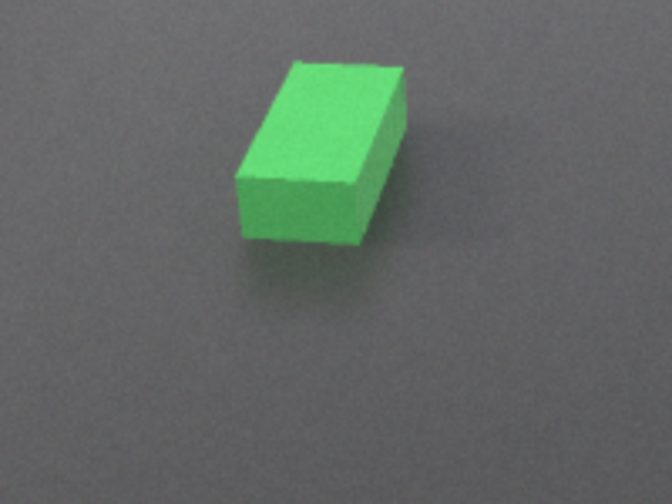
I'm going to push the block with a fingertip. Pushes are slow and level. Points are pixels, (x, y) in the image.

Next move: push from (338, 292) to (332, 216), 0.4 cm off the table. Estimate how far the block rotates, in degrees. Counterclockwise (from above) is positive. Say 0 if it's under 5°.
0
